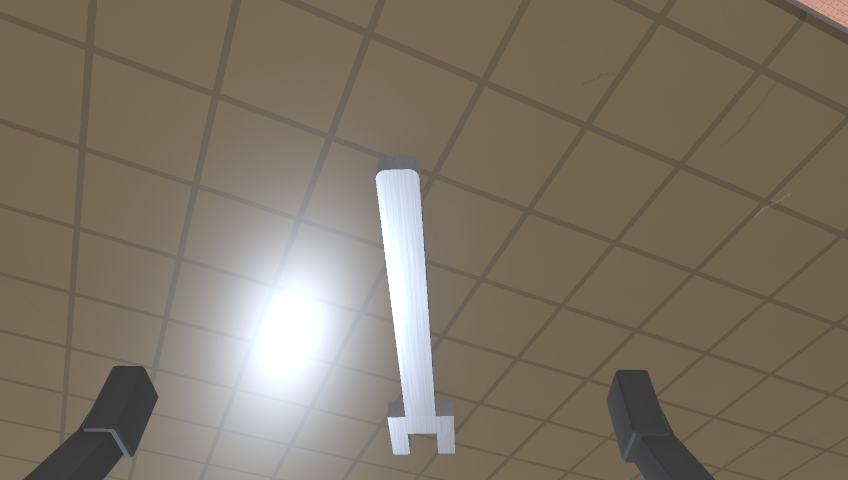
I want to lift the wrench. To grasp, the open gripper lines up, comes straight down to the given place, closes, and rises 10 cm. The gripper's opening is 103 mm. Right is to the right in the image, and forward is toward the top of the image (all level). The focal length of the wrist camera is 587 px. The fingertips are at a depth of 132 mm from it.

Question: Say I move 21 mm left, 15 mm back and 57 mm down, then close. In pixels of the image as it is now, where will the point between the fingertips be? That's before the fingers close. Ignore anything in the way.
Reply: (327, 263)

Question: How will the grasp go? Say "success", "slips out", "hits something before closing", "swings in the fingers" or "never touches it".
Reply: never touches it
